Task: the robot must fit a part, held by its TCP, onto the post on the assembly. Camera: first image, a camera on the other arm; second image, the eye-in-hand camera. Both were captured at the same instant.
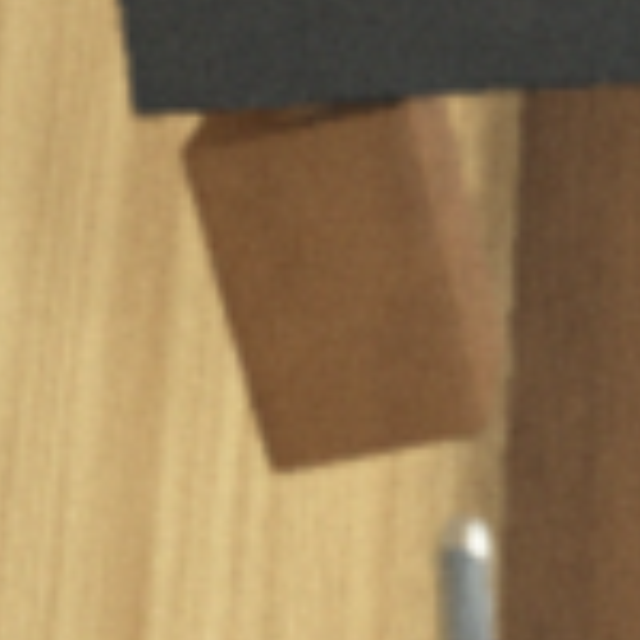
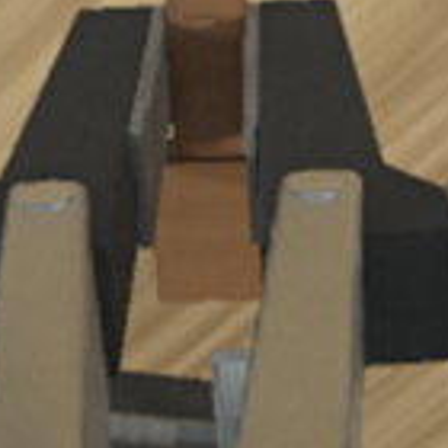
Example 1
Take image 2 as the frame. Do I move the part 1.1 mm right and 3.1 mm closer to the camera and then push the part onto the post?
No. Swing the part's rear end 10.0° closer to the camera, pivoting on its leading end. Then make that move, and push it straight on.
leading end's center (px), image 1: (391,405)
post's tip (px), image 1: (457,531)
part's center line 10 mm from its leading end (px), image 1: (346,234)
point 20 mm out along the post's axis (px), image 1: (434,190)
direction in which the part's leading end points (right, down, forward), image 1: [0.19, 0.87, 0.46]
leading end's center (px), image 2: (218,284)
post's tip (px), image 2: (232,350)
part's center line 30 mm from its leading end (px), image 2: (207,54)
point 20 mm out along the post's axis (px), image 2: (222,215)
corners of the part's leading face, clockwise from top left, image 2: (164,268), (276,265), (276,300), (156,303)
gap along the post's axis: 8.2 mm
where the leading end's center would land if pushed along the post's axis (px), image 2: (222,337)
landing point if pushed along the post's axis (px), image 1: (402,543)
